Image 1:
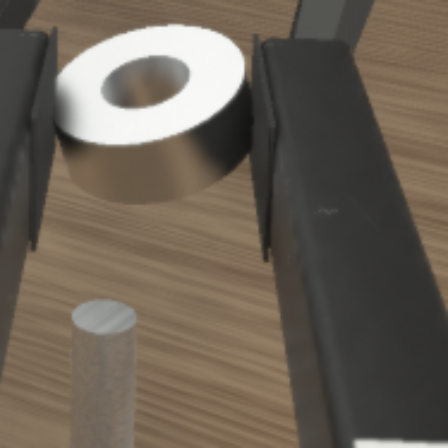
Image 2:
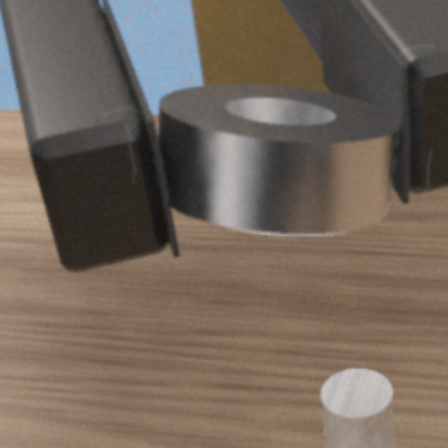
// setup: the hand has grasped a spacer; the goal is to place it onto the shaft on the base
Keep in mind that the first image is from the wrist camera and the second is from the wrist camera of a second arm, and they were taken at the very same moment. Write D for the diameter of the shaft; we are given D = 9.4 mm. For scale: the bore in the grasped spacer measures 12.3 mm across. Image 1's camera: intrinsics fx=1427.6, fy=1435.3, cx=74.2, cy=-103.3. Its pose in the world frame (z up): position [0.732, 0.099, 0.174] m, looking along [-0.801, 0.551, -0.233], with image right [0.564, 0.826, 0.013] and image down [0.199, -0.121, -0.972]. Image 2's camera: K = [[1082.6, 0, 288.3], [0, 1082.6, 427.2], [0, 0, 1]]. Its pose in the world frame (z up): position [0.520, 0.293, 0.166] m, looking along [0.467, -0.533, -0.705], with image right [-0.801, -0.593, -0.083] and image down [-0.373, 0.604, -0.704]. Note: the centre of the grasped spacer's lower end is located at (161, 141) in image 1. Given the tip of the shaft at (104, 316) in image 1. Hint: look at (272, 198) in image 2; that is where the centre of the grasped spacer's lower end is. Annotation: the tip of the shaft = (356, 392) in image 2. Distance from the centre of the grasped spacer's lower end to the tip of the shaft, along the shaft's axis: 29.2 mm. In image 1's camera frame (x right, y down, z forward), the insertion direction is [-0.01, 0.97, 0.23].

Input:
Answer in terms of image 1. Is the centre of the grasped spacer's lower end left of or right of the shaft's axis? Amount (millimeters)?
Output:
right, 7.4 mm

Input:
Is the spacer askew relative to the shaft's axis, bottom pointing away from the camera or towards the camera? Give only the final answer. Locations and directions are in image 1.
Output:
away

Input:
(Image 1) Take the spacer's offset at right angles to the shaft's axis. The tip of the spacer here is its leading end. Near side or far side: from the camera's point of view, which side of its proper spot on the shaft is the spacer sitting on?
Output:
Near side

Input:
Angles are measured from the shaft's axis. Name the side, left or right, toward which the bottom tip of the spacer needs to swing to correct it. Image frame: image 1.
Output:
left
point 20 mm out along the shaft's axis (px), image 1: (106, 187)
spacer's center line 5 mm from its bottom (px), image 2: (276, 154)
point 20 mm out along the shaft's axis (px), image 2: (350, 270)
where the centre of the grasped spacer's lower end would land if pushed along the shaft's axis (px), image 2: (293, 383)
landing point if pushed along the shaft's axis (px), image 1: (155, 335)
